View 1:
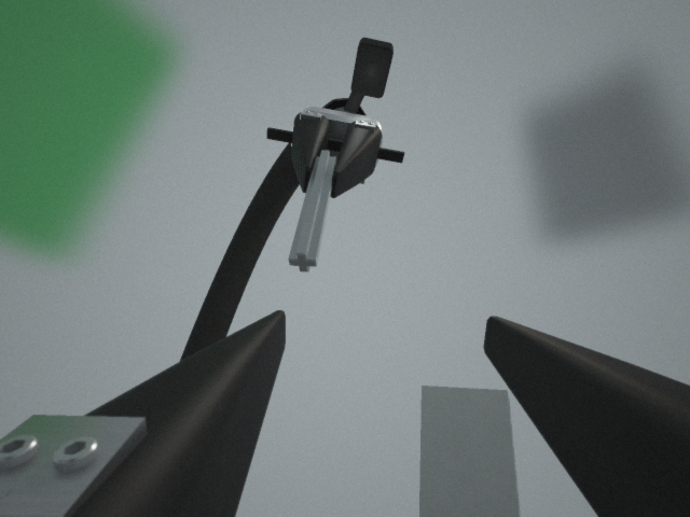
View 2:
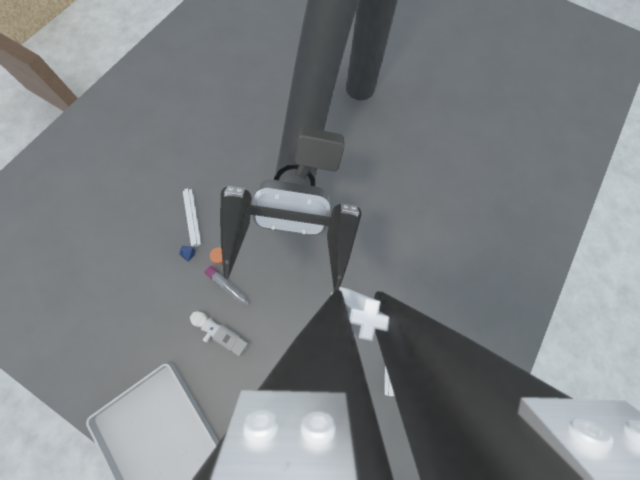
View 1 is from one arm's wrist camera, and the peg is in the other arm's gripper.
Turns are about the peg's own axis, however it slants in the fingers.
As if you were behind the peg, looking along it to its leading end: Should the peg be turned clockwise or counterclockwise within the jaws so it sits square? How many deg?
counterclockwise, 11 deg
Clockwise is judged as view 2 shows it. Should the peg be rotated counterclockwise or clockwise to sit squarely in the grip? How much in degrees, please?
counterclockwise, 11 deg
